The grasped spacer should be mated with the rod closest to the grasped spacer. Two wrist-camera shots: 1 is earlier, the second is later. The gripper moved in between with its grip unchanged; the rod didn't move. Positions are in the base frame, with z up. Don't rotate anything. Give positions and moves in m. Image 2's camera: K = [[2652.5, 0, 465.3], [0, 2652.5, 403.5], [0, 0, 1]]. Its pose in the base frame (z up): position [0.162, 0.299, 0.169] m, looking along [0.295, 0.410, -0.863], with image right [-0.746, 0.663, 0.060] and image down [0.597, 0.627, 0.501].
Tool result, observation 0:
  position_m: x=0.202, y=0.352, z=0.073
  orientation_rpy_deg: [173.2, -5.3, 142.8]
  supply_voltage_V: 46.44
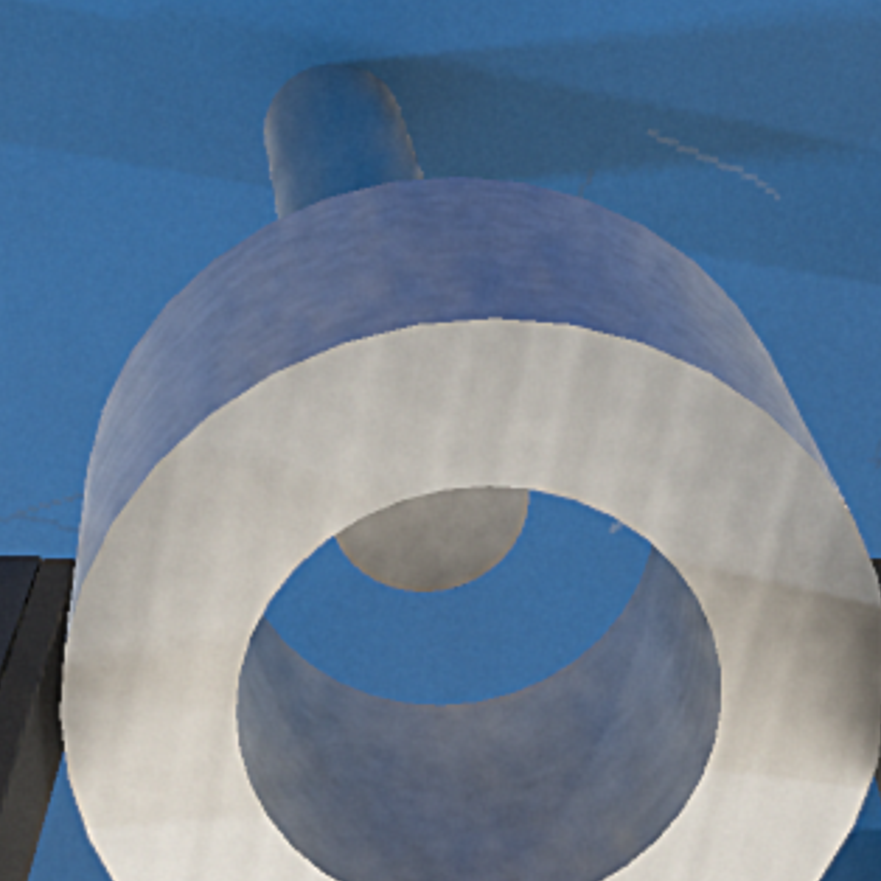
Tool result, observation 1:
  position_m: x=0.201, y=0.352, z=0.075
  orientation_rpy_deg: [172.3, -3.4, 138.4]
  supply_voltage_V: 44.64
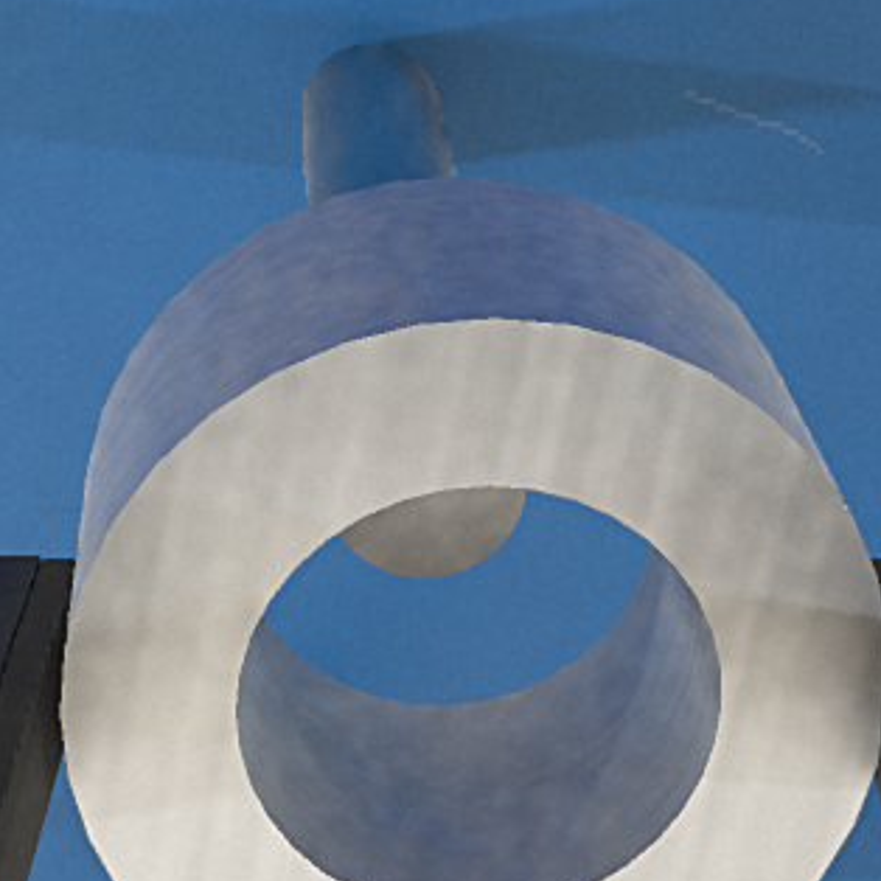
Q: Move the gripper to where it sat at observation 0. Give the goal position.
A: x=0.202, y=0.352, z=0.073

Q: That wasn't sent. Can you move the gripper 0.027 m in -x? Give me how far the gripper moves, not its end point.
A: x=-0.027, y=0.000, z=0.000
